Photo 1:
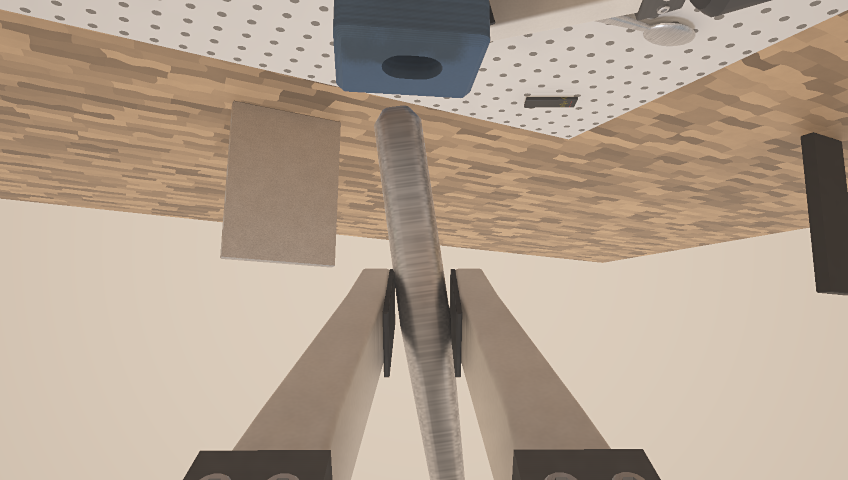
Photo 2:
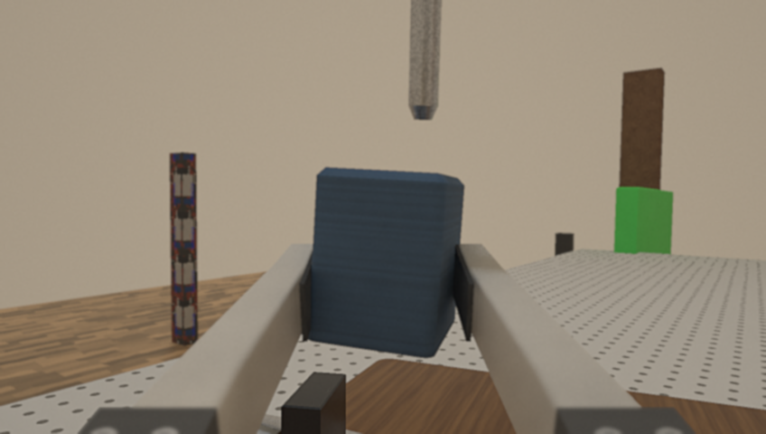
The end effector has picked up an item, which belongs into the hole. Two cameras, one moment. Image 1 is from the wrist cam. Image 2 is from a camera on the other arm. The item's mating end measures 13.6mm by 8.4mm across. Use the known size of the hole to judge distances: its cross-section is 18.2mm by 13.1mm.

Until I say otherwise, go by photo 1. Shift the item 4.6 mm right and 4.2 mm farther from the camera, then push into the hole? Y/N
No. Tilt the item's rear end 8.0° left, pivoting on its leading end. Turn it 6.5° clockwise, as seen from its rear end. Then make that move, and slide it straight in.
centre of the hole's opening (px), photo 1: (412, 67)
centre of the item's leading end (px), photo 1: (395, 110)
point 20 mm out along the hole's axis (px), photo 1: (411, 129)
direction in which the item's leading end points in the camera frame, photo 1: [-0.14, -0.97, 0.19]
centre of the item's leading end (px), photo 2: (423, 120)
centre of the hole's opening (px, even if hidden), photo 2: (403, 173)
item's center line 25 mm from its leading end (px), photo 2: (425, 29)
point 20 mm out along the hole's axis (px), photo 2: (407, 102)
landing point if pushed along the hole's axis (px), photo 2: (419, 174)
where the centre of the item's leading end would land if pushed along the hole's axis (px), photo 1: (396, 59)

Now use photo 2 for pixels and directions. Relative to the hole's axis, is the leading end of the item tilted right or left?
right

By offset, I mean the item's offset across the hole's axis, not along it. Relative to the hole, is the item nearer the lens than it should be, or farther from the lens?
Farther

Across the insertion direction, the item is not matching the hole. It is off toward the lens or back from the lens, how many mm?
Back from the lens, 4.0 mm.
